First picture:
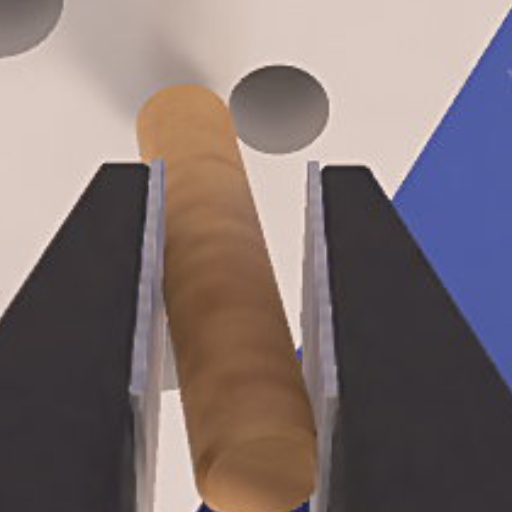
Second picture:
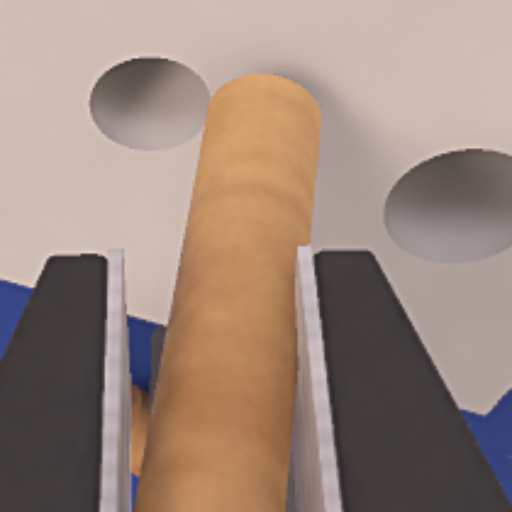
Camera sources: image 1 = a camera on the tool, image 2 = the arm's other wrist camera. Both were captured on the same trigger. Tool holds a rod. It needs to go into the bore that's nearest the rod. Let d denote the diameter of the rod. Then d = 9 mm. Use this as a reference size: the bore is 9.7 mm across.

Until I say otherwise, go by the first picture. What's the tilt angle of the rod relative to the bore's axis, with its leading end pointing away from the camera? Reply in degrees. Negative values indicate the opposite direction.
0
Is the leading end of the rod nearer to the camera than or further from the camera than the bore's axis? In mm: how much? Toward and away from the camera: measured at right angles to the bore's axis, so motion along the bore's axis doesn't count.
0.5 mm further
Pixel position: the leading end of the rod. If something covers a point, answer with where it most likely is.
(182, 123)
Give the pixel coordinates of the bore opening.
(278, 110)
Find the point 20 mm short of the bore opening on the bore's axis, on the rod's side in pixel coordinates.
(283, 228)
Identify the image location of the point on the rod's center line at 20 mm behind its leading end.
(209, 244)
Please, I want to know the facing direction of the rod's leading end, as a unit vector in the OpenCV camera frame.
[-0.14, -0.56, 0.82]
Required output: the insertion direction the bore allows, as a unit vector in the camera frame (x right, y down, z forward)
[0.00, -0.56, 0.83]
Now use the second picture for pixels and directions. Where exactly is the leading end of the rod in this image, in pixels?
(265, 114)
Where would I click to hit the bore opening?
(150, 105)
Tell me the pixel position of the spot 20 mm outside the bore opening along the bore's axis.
(149, 291)
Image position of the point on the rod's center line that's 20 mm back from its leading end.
(238, 300)
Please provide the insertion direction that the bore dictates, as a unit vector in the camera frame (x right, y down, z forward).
[-0.02, -0.69, 0.72]
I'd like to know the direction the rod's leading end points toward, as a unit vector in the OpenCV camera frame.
[0.13, -0.68, 0.72]
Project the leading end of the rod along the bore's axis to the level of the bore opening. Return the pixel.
(263, 99)
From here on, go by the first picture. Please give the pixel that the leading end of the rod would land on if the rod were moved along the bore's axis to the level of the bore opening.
(183, 113)
